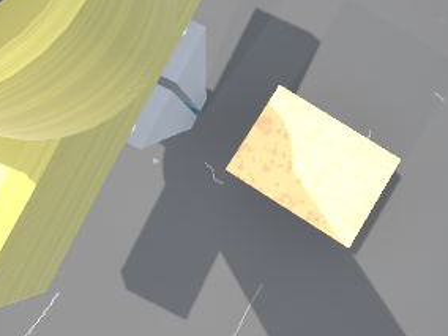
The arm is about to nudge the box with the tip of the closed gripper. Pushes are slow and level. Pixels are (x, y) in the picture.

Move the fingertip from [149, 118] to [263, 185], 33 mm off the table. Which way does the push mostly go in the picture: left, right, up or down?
right

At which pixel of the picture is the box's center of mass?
[313, 166]

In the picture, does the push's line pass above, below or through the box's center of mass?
Below it

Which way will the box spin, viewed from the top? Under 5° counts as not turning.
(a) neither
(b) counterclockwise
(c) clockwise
b
